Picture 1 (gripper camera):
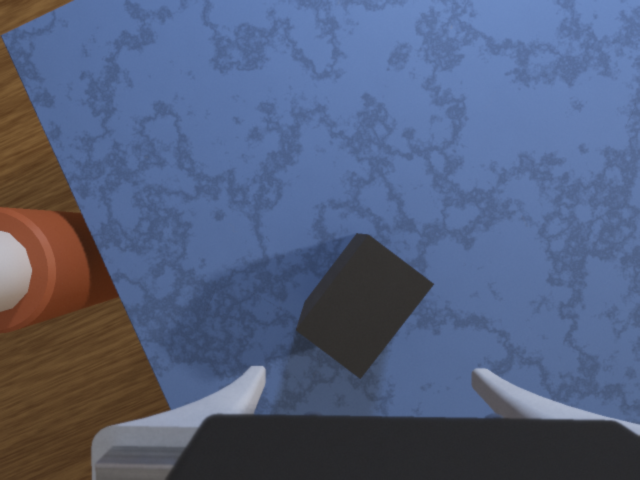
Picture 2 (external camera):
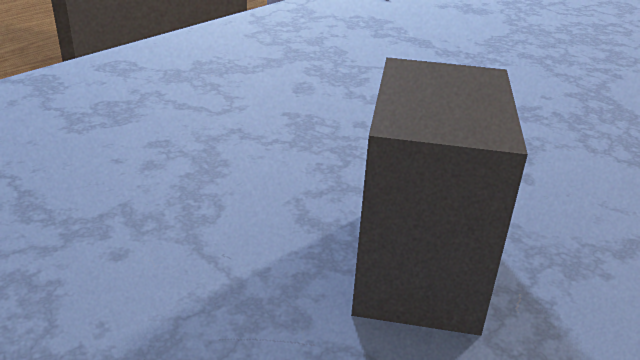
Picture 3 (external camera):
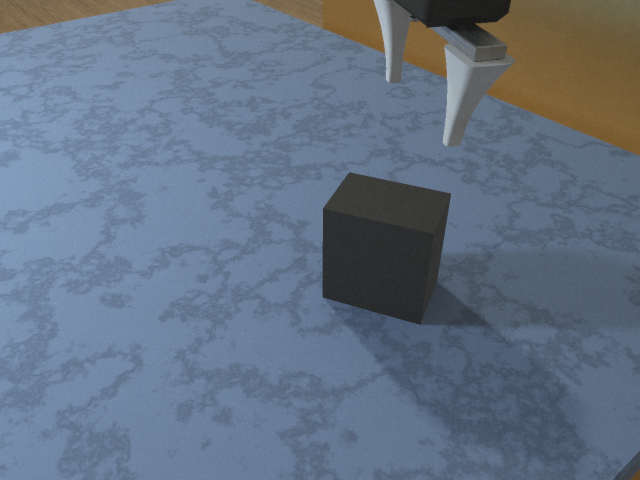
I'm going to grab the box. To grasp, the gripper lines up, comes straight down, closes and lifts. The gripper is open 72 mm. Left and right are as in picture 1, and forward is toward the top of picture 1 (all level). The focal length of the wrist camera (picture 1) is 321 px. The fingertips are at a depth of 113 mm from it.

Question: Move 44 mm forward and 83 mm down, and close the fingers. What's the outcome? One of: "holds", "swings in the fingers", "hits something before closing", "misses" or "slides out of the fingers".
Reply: slides out of the fingers

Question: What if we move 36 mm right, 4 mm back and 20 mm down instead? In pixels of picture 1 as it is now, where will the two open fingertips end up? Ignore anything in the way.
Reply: (360, 364) and (537, 366)

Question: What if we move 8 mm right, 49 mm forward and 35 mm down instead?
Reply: (298, 235) and (457, 236)

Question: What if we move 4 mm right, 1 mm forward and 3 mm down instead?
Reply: (278, 369) and (479, 371)

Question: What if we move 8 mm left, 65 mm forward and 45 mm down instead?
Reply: (265, 202) and (414, 203)
